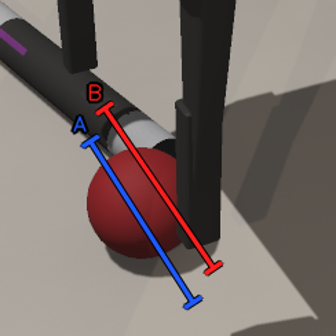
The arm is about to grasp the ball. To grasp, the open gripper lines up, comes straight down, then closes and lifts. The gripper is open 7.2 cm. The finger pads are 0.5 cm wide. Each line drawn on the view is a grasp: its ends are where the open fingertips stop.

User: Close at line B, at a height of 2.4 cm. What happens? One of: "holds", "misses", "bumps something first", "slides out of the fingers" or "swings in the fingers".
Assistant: slides out of the fingers
